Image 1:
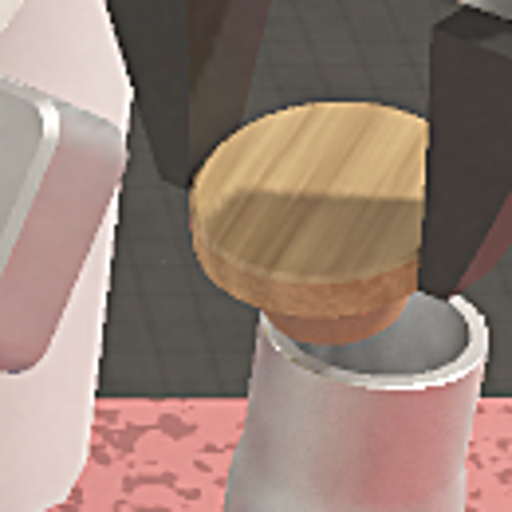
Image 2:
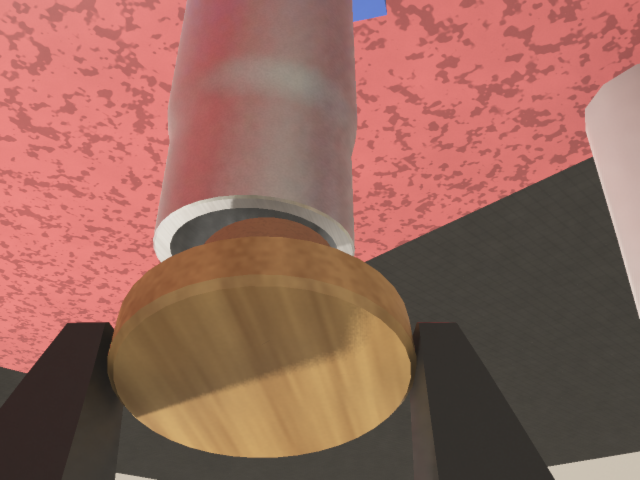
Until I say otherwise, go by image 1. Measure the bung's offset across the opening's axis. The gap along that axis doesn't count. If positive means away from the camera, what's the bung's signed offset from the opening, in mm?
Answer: -6.4 mm
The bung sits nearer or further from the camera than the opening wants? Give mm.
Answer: Nearer, 6.4 mm.
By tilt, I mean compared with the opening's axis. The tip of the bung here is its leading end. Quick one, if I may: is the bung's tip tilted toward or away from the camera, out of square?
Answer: Away
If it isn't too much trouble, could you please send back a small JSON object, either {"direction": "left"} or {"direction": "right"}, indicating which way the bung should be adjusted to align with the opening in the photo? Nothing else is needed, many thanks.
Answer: {"direction": "right"}
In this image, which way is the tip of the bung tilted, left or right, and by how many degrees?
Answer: Right, 9.4 degrees
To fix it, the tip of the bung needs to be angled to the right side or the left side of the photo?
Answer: It needs to be angled to the left side.
